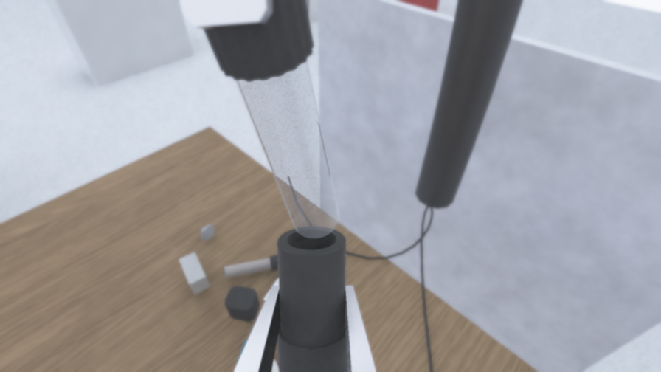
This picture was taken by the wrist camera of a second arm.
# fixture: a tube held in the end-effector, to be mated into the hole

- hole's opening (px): [311, 238]
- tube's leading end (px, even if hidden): [316, 219]
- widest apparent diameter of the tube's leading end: 42 px
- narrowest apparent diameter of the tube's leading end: 34 px
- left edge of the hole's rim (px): [286, 239]
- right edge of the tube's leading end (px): [337, 217]
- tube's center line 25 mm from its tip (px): [300, 166]
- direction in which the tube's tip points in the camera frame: [0.14, 0.65, 0.75]
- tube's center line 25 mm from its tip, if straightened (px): [316, 142]
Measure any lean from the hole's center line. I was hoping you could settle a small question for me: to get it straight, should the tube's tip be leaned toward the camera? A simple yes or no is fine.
Yes
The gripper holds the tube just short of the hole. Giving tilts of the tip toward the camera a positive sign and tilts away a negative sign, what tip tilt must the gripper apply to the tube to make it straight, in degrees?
+33.4°
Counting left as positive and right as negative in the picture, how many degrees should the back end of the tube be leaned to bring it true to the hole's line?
-9.8°
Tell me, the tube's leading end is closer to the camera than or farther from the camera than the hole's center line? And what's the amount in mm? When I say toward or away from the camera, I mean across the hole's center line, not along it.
0.3 mm closer
